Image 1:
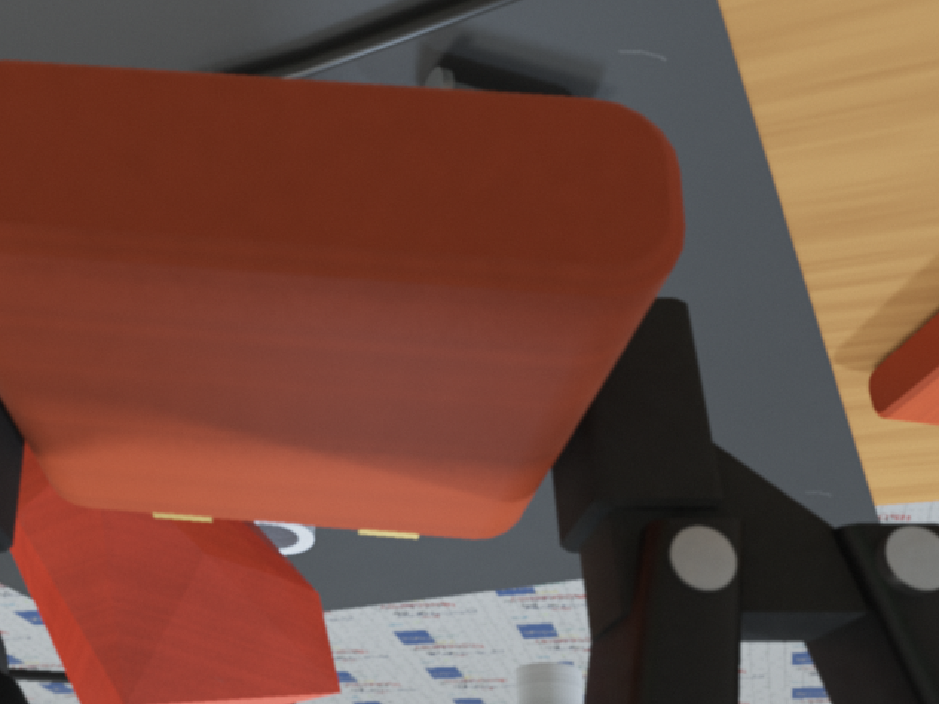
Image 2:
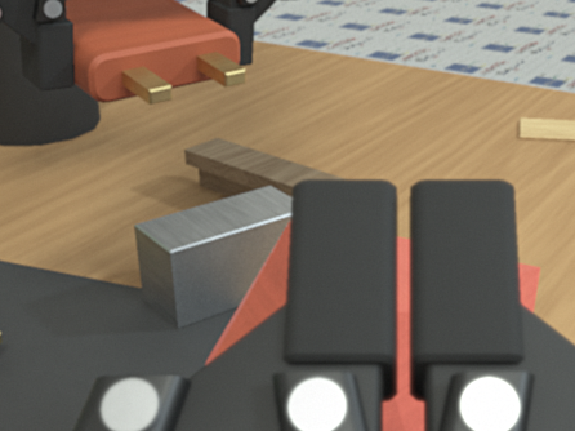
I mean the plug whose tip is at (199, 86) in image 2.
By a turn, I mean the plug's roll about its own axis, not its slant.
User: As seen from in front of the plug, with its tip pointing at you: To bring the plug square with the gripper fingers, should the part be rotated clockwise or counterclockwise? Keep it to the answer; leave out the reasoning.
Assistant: clockwise
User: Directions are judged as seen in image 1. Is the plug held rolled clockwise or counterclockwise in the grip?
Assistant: clockwise
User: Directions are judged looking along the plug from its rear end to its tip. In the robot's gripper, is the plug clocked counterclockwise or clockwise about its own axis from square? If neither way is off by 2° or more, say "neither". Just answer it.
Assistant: clockwise
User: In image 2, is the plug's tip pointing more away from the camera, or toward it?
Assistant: toward
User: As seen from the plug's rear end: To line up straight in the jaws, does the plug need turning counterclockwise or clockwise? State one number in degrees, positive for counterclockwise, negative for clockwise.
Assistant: 5
